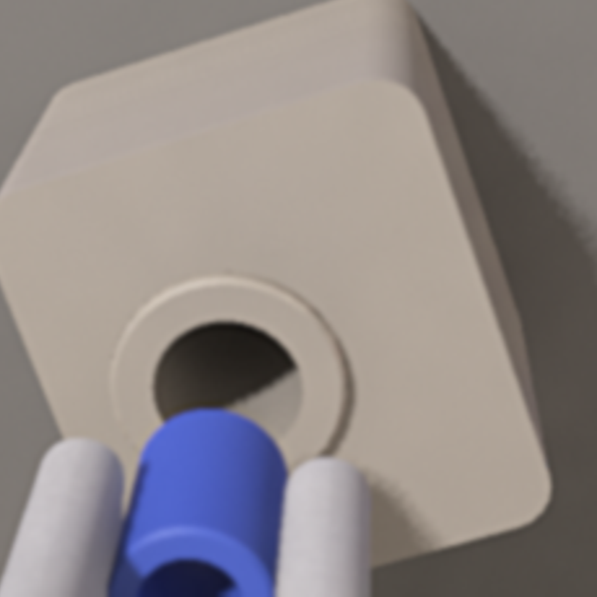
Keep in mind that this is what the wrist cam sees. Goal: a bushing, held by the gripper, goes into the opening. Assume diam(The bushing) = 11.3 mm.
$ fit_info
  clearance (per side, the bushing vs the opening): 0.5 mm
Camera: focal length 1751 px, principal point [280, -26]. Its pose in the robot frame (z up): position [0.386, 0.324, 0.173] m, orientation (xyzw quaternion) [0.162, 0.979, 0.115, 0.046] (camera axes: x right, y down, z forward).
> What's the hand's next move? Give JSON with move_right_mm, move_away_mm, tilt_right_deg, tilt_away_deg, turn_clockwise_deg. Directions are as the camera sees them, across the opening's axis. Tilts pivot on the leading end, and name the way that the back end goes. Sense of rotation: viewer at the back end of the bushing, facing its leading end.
{"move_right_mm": -0.1, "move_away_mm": -0.4, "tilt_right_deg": 0, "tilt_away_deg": 0, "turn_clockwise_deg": 0}
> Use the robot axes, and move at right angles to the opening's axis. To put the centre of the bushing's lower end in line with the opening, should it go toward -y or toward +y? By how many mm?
0.4 mm -y
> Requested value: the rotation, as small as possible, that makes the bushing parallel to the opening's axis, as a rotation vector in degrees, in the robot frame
[0, 0, 0]
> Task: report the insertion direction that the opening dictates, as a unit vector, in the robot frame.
[0.00, 0.00, -1.00]
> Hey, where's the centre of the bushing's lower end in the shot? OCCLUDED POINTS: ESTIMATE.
[212, 478]
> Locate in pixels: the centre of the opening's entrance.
[227, 390]
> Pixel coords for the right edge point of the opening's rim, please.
[302, 403]
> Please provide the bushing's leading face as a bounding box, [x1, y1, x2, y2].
[137, 409, 288, 545]
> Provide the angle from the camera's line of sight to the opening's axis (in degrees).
27.7
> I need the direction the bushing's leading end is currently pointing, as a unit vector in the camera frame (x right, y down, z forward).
[0.06, -0.24, 0.97]
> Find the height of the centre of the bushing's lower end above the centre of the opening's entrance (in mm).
13.2
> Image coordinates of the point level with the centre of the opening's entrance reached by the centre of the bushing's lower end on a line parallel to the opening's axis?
[227, 394]
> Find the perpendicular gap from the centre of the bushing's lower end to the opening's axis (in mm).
0.4
